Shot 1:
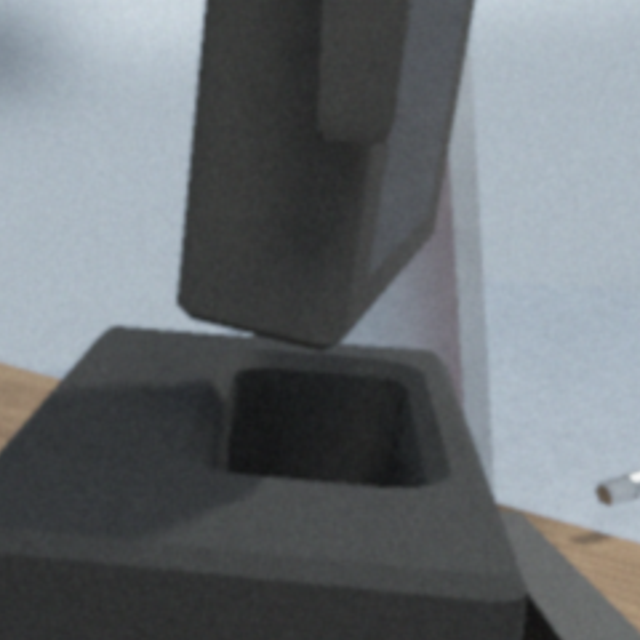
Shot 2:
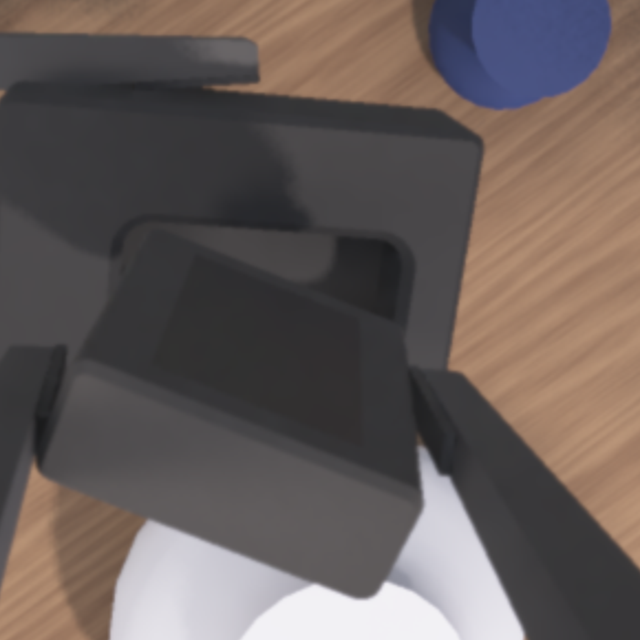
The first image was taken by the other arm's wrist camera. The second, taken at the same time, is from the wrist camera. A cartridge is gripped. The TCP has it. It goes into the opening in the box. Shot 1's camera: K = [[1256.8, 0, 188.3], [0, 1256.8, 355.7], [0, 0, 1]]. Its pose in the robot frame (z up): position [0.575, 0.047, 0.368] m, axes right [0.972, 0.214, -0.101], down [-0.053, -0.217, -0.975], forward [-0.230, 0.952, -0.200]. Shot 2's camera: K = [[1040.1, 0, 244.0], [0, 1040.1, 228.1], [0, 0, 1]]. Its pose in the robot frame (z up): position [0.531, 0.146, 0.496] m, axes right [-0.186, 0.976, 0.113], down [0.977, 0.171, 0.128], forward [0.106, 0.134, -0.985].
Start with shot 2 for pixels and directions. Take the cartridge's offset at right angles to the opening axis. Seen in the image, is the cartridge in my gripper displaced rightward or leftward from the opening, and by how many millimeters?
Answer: Leftward, 1.1 mm
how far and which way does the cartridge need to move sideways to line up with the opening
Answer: 1.1 mm right
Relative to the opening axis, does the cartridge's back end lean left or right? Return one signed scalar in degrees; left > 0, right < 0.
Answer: 10.5
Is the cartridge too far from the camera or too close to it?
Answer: Too close to the camera, by 1.8 mm.
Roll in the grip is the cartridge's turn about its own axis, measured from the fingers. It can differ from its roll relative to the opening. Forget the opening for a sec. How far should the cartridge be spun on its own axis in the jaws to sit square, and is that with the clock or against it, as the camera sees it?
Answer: 15.8 degrees against the clock
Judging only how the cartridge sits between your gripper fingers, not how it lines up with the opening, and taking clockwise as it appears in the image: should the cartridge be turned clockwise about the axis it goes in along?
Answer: No
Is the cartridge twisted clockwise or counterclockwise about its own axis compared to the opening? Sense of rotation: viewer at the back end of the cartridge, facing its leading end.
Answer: Clockwise
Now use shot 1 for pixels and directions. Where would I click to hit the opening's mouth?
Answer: [319, 406]
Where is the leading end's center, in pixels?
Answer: [317, 273]
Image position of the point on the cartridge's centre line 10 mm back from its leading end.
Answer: [331, 176]
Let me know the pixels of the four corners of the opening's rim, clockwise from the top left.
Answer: [237, 350], [406, 364], [434, 485], [199, 464]
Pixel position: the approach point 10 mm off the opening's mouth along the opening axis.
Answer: [327, 312]
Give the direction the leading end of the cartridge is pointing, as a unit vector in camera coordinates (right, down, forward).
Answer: [-0.09, 0.91, 0.40]
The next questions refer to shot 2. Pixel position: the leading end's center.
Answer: [260, 319]
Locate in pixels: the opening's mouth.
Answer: [261, 295]
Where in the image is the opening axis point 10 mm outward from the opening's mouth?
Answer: [268, 318]
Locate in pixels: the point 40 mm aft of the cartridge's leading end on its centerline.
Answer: [230, 468]
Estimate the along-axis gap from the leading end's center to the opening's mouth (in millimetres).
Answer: 14.2 mm
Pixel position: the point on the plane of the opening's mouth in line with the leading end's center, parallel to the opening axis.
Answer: [251, 286]
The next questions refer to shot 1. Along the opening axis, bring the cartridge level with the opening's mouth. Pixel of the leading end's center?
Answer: [306, 409]
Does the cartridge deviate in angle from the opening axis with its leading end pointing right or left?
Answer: Left
